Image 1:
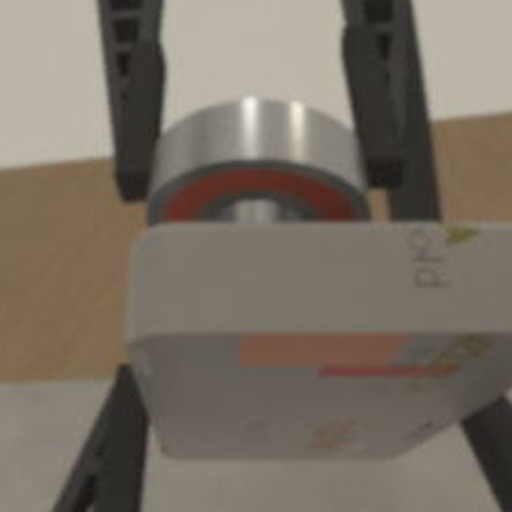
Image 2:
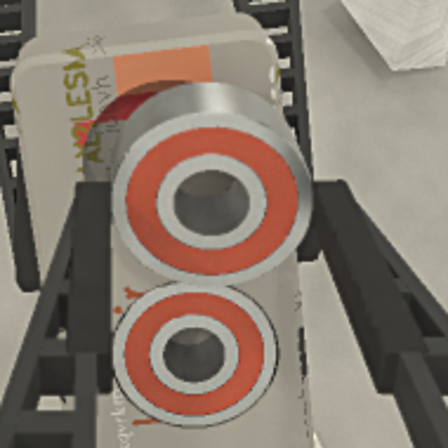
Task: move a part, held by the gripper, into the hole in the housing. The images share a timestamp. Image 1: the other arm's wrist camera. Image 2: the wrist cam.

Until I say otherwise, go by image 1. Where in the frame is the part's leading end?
(257, 223)
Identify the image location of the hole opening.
(297, 289)
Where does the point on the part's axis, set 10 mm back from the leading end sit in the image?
(257, 177)
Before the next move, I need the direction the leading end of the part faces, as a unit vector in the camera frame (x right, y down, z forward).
[-0.05, 0.77, -0.63]
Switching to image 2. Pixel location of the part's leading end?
(204, 166)
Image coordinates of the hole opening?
(170, 163)
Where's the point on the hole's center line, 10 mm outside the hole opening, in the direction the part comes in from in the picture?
(175, 186)
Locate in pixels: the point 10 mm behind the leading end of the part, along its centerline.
(210, 196)
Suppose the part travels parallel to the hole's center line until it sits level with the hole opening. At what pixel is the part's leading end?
(198, 143)
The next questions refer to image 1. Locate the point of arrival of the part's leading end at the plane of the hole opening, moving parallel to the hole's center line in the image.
(260, 281)
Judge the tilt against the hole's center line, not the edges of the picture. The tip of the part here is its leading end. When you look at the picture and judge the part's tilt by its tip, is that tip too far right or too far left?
The tip is too far left.
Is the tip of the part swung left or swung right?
It's swung left.
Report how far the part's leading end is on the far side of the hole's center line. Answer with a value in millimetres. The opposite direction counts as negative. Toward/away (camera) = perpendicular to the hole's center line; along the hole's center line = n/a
-4.9
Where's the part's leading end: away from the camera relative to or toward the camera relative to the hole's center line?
toward
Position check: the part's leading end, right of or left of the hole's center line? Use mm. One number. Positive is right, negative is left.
-6.3
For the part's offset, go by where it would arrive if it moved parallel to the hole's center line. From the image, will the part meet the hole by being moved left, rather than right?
No
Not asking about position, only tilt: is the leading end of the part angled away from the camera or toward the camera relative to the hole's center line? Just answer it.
toward
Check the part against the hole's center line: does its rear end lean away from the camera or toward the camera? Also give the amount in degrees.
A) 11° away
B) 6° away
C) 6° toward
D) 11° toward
B
